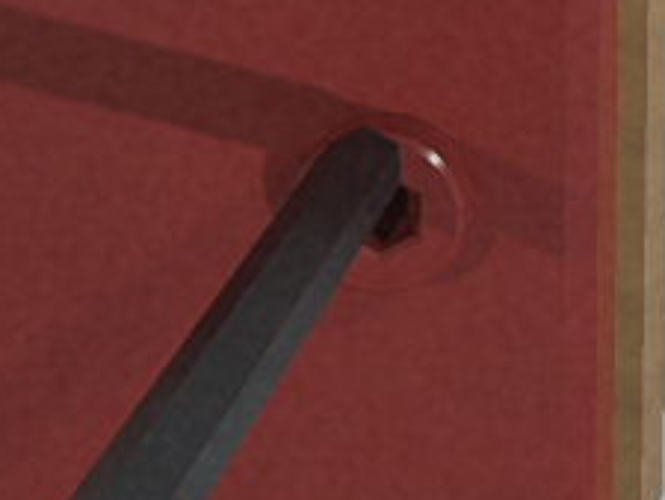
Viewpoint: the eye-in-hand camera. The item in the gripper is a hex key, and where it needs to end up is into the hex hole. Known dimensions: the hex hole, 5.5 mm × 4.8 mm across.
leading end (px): (365, 162)
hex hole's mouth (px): (376, 215)
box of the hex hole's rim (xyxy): [338, 176, 414, 254]
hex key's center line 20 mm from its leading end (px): (280, 288)
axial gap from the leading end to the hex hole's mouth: 0.2 mm
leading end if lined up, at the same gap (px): (375, 216)
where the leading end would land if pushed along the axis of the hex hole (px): (366, 161)

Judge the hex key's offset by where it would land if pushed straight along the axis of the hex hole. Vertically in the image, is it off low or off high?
High

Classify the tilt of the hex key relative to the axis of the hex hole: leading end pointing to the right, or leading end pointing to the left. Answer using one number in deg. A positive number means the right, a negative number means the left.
-1

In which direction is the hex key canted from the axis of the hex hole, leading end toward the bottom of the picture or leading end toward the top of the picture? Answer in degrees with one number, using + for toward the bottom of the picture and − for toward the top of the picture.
1
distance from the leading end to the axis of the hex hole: 3.7 mm
